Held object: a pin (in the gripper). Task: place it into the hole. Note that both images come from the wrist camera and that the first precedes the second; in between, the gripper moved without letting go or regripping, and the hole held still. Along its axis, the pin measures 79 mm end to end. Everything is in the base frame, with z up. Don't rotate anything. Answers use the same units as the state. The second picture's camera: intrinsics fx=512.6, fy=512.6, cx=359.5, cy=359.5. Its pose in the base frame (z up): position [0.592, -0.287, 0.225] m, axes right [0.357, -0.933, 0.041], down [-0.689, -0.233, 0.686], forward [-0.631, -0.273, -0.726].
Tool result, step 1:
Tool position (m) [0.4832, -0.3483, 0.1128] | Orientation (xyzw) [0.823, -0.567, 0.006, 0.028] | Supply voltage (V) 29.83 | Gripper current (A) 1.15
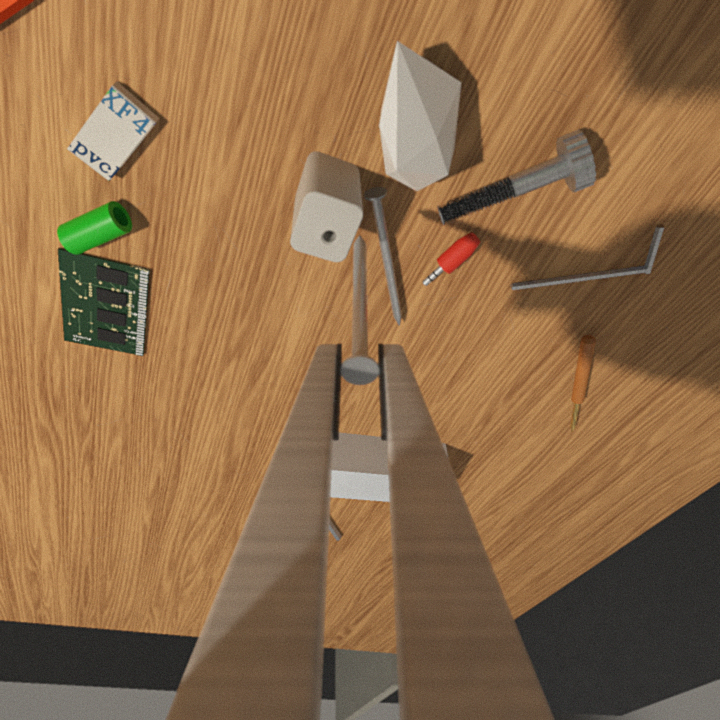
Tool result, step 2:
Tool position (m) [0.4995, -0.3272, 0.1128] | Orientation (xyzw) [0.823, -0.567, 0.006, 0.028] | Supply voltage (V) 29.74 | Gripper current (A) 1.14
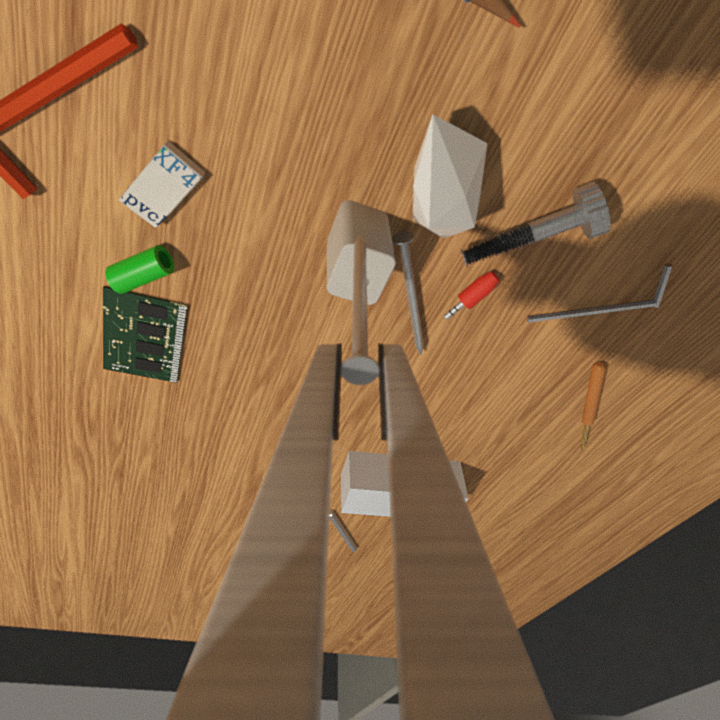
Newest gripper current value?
1.14 A
